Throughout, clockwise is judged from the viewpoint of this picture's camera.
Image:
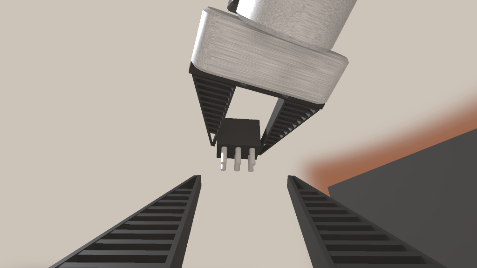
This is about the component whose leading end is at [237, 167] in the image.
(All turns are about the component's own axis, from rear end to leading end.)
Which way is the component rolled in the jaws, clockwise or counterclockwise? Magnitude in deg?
Counterclockwise, 16 deg

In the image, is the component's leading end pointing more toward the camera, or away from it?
Toward
